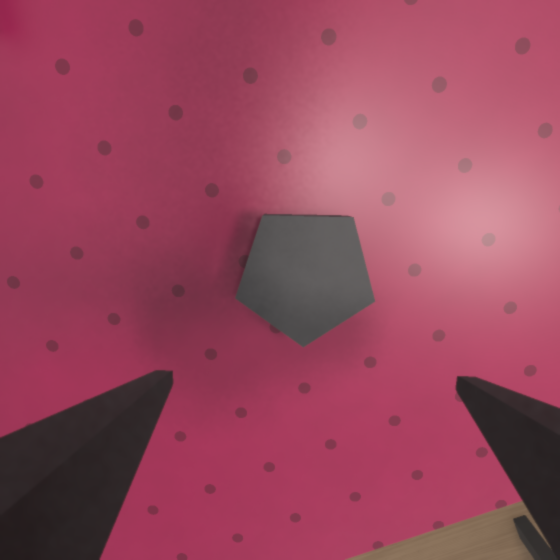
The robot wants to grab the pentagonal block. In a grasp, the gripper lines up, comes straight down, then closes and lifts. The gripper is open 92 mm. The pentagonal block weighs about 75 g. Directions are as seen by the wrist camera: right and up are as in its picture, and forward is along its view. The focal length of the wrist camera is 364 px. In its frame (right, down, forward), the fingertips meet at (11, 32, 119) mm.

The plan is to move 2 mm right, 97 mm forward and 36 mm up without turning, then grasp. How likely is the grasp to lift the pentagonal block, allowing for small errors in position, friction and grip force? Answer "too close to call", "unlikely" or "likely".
likely
